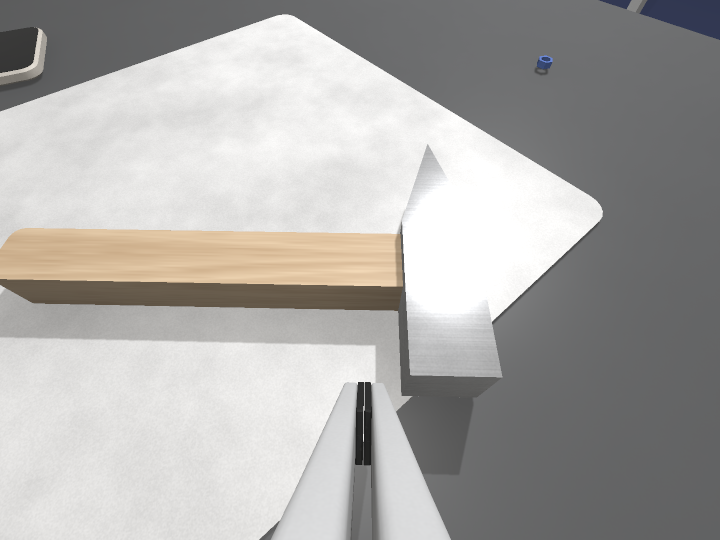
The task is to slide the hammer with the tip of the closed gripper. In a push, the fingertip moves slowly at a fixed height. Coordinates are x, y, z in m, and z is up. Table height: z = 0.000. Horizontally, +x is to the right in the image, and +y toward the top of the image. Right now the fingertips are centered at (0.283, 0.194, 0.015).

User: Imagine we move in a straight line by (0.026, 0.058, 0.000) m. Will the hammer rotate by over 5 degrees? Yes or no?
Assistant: No

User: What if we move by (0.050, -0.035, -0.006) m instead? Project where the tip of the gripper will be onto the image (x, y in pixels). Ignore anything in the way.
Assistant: (527, 526)

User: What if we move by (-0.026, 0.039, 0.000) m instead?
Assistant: (299, 304)

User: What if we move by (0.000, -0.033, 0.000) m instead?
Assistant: (364, 522)

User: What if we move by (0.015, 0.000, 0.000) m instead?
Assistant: (405, 404)

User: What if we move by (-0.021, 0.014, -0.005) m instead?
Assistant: (309, 369)

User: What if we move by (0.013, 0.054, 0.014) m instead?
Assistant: (397, 254)
